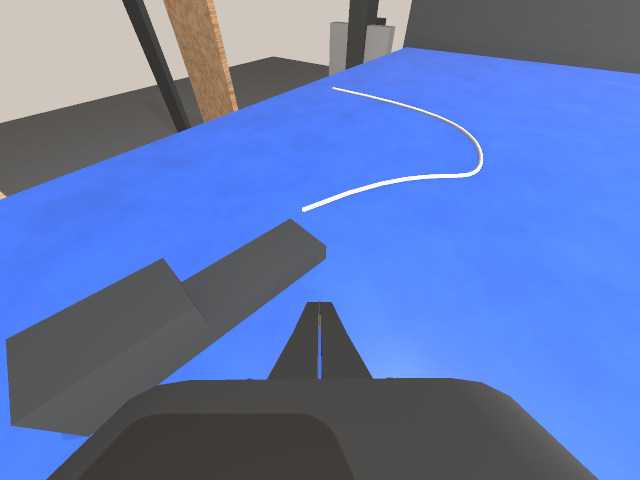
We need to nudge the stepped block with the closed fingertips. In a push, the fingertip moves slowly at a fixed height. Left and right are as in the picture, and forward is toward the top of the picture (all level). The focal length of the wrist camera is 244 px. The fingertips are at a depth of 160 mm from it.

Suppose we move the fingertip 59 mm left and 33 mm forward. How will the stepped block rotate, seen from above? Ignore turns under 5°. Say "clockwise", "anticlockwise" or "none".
anticlockwise
